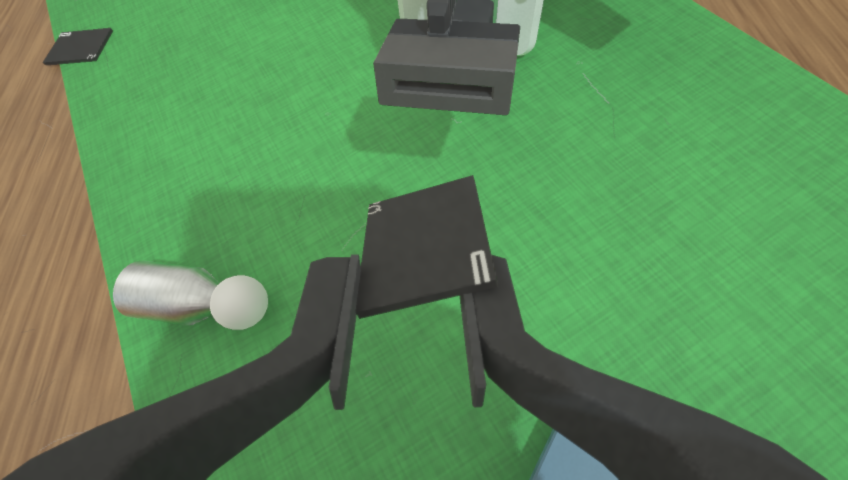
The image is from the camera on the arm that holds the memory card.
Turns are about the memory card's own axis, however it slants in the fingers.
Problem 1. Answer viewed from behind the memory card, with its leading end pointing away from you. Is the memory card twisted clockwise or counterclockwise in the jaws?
Counterclockwise
